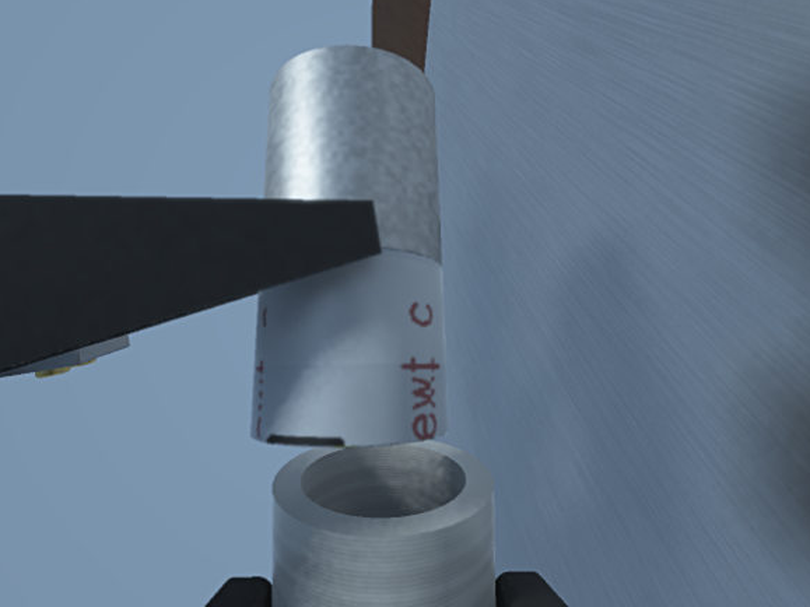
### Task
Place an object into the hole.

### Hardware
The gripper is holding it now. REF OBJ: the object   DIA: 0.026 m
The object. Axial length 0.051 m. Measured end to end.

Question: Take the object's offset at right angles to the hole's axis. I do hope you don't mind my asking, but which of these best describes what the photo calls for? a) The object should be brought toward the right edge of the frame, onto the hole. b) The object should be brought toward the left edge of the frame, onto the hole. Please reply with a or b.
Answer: a
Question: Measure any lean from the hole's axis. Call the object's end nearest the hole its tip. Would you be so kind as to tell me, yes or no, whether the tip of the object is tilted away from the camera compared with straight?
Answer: No
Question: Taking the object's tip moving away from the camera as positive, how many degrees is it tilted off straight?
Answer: -11°
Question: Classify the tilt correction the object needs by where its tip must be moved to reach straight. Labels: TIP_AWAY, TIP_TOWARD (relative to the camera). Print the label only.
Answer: TIP_AWAY
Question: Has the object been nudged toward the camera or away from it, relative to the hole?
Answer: Toward it
